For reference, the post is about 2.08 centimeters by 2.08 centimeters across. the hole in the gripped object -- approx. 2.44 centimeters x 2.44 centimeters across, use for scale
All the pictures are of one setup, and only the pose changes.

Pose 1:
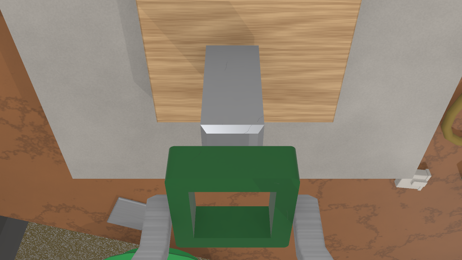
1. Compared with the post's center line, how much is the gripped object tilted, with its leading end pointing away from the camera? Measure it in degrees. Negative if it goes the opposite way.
0
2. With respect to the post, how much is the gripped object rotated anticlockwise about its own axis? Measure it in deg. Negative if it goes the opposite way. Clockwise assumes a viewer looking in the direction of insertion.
0
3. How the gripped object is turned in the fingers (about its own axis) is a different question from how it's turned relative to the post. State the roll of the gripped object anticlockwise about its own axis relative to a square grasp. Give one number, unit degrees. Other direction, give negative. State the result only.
0
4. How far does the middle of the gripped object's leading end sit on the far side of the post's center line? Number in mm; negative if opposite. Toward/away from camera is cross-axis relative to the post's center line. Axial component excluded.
0

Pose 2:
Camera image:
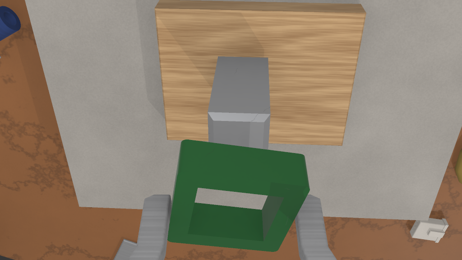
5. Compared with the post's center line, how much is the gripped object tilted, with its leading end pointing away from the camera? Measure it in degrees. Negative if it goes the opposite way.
-12
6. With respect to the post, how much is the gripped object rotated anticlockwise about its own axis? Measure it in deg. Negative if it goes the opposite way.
-11
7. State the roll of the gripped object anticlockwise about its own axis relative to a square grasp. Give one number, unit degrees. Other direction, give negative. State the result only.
-11
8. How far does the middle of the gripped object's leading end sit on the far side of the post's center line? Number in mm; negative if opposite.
5

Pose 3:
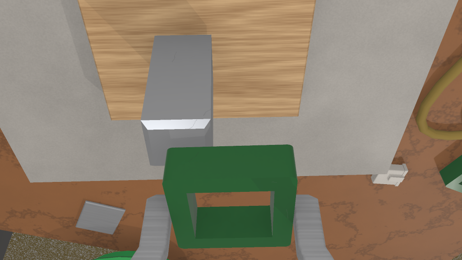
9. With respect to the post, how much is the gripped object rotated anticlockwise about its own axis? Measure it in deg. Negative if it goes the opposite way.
2
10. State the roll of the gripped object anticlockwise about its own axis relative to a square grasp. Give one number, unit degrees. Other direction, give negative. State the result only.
2
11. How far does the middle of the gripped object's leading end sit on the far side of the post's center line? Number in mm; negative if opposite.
9

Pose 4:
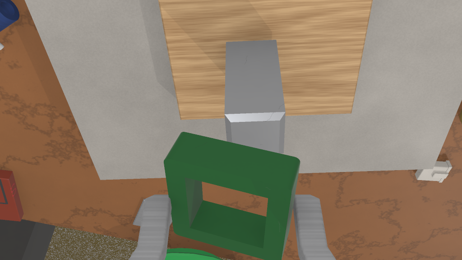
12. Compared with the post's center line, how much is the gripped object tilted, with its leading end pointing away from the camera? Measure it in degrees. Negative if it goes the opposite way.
3
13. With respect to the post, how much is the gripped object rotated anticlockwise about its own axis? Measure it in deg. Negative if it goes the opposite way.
-3
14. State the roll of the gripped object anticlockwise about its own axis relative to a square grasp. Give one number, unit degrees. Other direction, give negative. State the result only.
0
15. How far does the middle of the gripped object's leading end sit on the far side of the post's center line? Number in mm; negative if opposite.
-2

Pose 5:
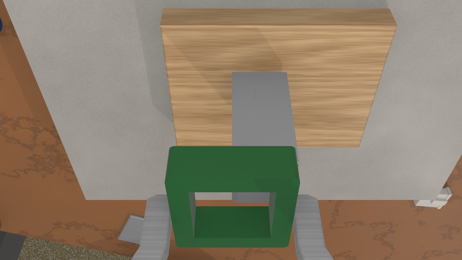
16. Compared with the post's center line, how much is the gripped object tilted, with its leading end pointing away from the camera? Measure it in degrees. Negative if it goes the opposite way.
0
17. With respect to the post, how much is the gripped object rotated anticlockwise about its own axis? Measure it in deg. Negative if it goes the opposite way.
0
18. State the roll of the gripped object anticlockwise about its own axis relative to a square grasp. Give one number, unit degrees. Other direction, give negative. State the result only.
0
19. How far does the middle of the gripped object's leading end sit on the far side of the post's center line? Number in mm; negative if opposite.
-3

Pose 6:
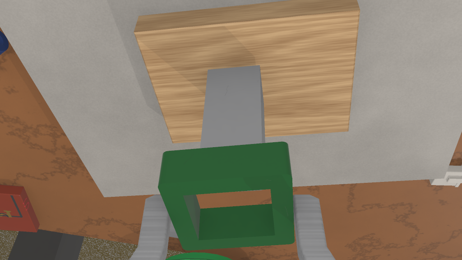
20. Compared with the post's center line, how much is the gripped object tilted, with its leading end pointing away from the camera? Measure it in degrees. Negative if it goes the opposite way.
1
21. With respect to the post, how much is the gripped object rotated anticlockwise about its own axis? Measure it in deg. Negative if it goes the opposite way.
0
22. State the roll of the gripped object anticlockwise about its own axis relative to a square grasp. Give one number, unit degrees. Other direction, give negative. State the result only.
7
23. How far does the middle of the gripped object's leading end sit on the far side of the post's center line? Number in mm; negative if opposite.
-8

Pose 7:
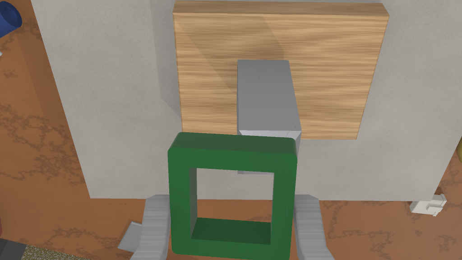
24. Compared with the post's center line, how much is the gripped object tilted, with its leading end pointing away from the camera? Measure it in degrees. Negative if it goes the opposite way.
19
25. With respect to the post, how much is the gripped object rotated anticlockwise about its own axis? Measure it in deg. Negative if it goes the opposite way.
1
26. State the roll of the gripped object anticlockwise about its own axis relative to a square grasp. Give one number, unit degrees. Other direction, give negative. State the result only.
-1

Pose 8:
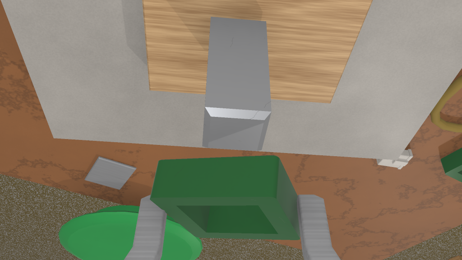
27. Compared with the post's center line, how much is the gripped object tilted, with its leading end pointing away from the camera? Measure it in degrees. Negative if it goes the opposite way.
-8
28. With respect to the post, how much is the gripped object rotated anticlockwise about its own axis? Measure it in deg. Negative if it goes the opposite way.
23
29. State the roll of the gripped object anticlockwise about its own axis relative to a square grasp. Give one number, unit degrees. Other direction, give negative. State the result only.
18
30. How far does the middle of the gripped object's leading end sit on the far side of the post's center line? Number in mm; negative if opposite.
5
